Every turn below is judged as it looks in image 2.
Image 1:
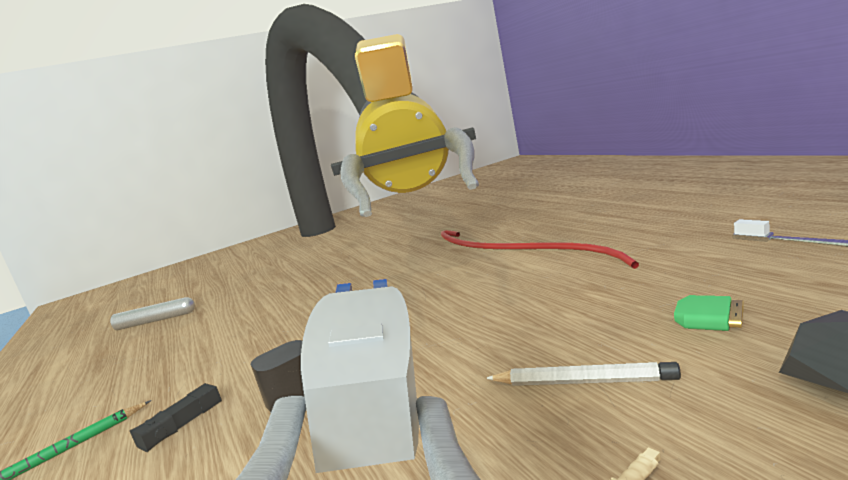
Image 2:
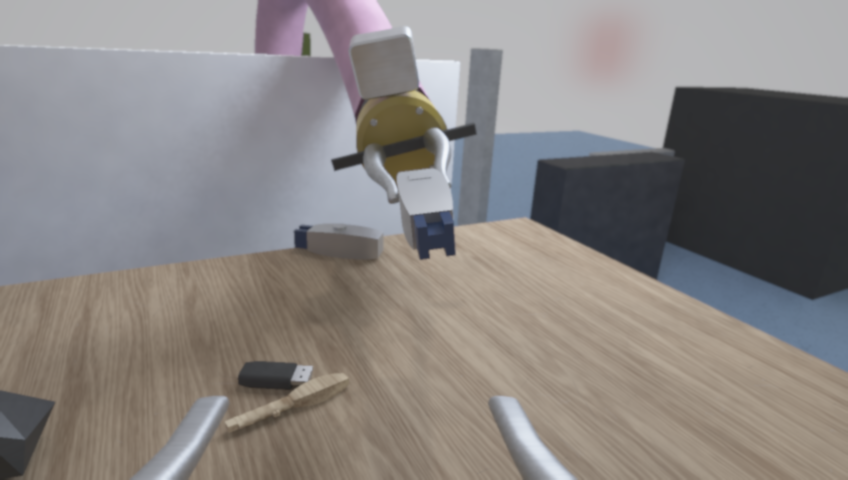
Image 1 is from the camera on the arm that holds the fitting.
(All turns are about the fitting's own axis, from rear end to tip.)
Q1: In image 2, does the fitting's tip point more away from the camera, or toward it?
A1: Toward
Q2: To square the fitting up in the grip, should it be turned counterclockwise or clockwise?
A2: Counterclockwise
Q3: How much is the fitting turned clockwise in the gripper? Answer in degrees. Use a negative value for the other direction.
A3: 8
